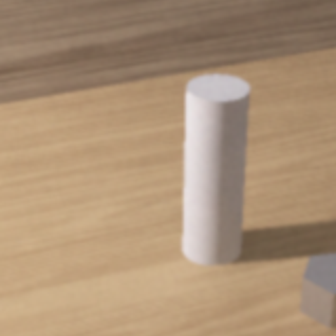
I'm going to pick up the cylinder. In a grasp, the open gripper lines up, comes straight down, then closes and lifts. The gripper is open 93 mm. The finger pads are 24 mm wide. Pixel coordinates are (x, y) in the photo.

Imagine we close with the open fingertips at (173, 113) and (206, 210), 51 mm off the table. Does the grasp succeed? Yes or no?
Yes
